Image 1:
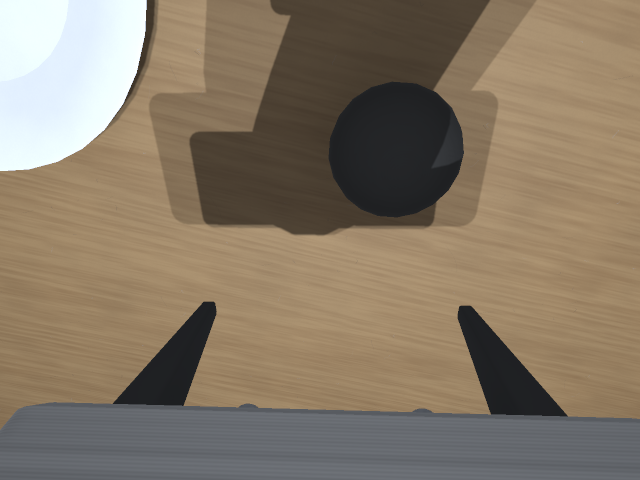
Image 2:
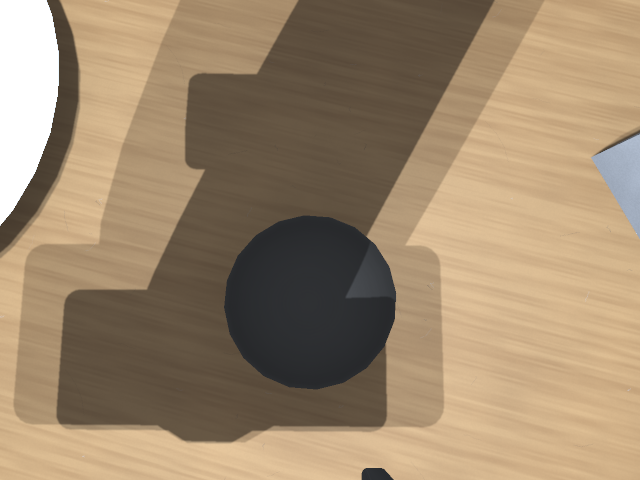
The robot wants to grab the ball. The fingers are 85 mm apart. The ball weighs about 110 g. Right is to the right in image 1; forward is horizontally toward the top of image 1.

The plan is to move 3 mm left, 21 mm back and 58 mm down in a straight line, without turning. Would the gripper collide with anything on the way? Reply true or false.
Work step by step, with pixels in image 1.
Path of the gripper's tip: (335, 309) to (328, 268)
Height above the table: 133 mm to 75 mm
Nothing is in the way.
Answer: false
